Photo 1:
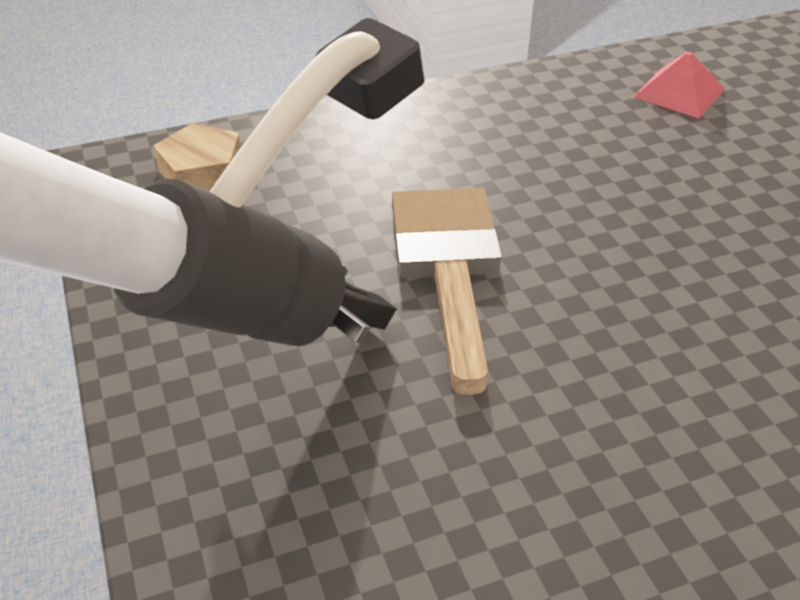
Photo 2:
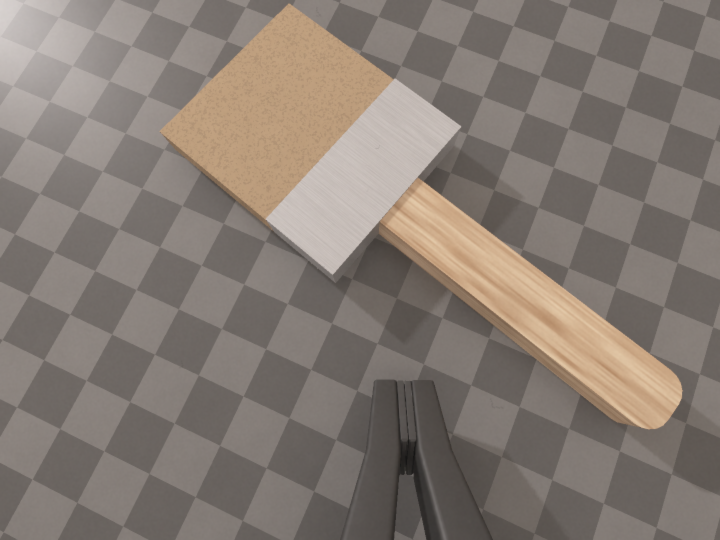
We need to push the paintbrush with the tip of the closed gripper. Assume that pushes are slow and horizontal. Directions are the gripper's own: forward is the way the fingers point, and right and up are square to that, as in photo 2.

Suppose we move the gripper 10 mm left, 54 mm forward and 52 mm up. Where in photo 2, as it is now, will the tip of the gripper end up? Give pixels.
(370, 151)

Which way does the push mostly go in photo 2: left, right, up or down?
up

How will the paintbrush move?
It slides along with almost no turn.
